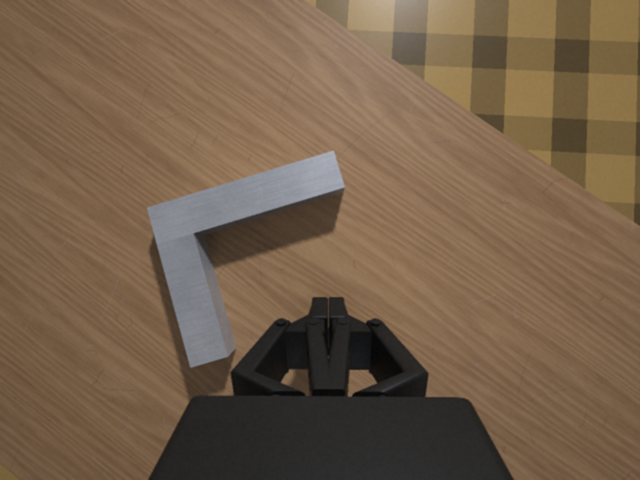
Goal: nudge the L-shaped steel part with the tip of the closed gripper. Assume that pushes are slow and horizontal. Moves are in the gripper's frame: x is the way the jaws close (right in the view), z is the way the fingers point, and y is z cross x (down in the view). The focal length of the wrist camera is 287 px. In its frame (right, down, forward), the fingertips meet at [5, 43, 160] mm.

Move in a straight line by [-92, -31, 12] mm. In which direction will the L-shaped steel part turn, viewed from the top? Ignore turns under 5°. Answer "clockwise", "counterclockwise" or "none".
clockwise
